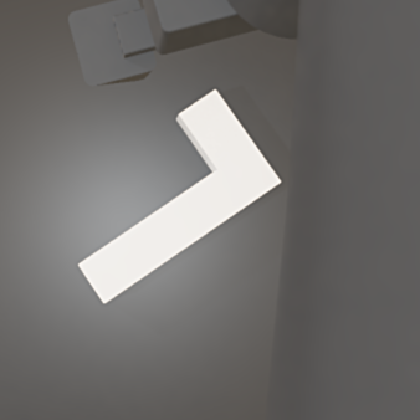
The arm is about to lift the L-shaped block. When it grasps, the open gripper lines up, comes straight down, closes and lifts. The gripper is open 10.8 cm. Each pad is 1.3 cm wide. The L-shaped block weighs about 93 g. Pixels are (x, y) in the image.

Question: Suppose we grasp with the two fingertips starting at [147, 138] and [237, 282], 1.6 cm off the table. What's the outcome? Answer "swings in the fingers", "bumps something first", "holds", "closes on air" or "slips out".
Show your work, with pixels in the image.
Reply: Way in: clear.
The fingers overlap it by 0.4 cm from their tips.
Width at the pads: 2.8 cm
Once gripped, the pads press on it head-on.
Weight: about 93 g
Center of mass: [187, 200], 1.0 cm horizontally from the middle of where it's gripped
The pads can hold that.
Answer: holds
